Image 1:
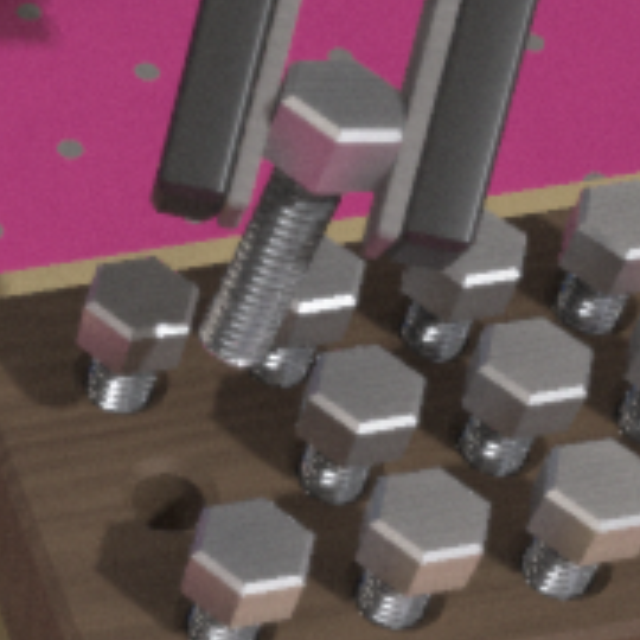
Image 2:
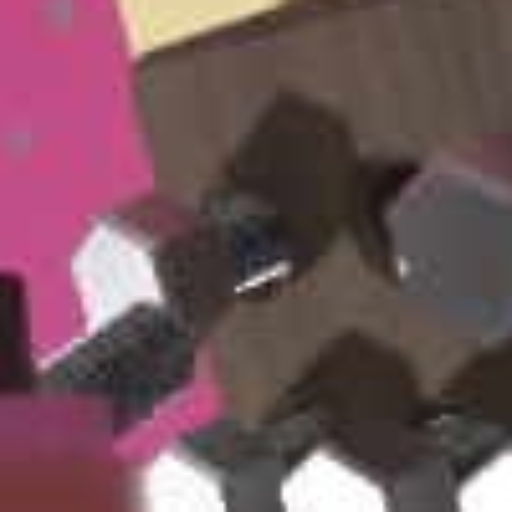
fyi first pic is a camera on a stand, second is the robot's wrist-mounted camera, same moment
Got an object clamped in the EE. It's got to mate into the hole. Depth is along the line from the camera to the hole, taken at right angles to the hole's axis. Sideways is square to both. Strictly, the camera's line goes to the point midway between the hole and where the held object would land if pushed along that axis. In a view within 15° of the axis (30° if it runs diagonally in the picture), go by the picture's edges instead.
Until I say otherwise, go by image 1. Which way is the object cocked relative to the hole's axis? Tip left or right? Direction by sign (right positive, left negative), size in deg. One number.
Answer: -6

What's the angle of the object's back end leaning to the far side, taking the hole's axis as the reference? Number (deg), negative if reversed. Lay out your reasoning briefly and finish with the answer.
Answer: If it were straight, the object would be seen about 45° from end-on
It's seen about 53° from end-on
Its back end leans 53 - 45 = 8° to the far side, so its tip points to the near side
Answer: 8
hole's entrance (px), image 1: x=171, y=495
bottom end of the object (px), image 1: x=232, y=342
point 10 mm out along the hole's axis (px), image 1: x=188, y=440
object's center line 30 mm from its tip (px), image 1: x=338, y=118
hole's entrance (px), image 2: x=399, y=219
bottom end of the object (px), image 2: x=162, y=343
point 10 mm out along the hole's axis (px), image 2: x=312, y=257
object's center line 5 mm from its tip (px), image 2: x=118, y=375
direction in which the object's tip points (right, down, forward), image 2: [0.72, -0.51, 0.47]
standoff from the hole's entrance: 26.2 mm
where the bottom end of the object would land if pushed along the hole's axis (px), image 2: x=402, y=236
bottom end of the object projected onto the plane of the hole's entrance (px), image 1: x=183, y=494
